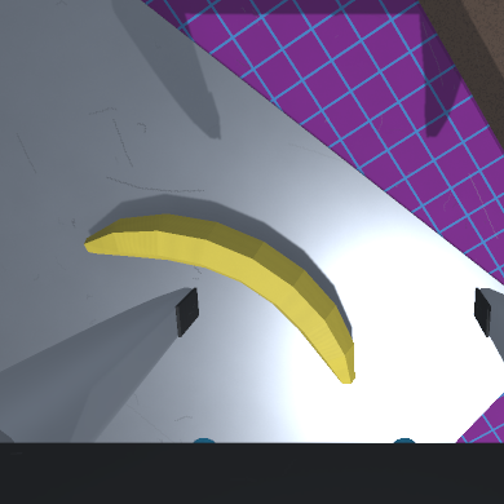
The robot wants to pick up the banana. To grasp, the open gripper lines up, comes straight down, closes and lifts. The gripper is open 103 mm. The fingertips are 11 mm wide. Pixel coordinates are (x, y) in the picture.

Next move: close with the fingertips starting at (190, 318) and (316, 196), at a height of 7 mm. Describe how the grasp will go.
It's held firmly, and lifts cleanly.
